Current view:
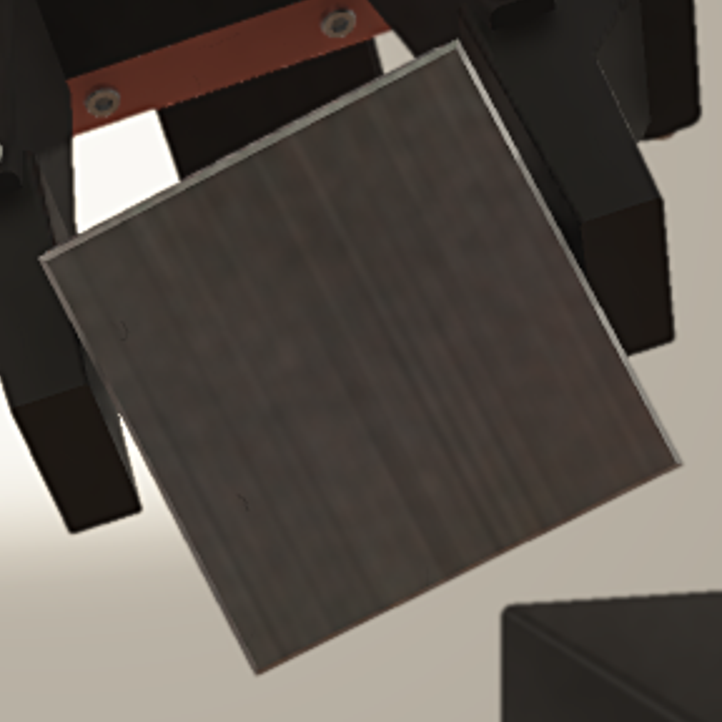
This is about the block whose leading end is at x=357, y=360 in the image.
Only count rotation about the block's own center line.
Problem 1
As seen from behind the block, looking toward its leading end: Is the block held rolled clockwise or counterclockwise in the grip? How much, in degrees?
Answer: 9° clockwise
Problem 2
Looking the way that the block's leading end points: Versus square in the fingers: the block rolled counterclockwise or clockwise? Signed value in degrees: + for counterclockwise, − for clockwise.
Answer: -9
